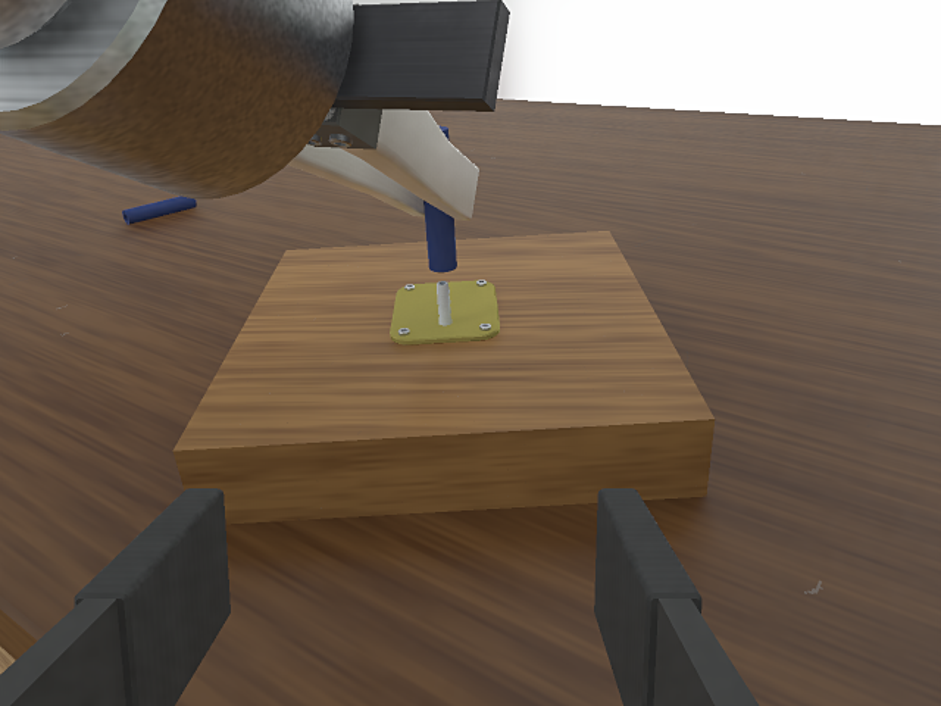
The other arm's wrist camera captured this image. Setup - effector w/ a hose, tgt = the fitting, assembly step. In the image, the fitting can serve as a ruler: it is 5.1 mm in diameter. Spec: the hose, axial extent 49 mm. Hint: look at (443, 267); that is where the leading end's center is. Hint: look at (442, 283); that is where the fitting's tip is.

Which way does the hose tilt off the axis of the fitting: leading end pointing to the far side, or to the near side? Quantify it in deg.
0°
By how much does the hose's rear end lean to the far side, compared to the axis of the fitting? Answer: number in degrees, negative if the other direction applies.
0
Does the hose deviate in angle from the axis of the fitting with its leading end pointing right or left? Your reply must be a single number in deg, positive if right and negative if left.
0
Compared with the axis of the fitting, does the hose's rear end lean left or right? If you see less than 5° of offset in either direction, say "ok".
ok
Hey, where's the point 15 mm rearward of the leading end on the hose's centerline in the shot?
(440, 228)
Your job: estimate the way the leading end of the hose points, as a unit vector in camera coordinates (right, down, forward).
[0.05, 0.89, 0.46]
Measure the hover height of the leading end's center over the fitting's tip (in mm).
5
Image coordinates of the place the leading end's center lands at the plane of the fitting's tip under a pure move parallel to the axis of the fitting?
(444, 281)
